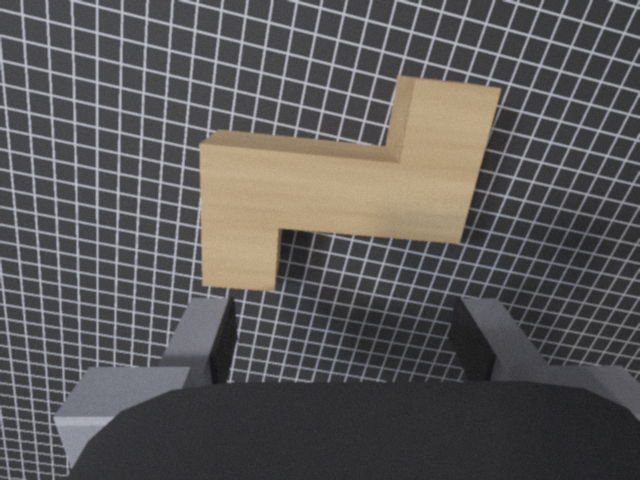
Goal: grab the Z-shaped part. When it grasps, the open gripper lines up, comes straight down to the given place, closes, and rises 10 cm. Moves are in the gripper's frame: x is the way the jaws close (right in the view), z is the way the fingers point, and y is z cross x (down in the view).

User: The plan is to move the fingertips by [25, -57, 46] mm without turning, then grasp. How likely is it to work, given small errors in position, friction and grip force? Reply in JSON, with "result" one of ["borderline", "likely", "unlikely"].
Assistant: {"result": "likely"}

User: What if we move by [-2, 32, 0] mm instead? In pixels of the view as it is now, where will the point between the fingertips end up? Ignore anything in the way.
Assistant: [334, 397]

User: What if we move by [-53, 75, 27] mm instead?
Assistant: [212, 423]

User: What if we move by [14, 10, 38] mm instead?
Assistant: [370, 284]

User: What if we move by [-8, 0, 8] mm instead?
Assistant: [316, 302]

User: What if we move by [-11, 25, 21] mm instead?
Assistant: [307, 339]

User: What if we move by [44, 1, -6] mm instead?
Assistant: [494, 331]

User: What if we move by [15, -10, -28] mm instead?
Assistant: [418, 351]

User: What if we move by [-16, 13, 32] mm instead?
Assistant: [295, 296]
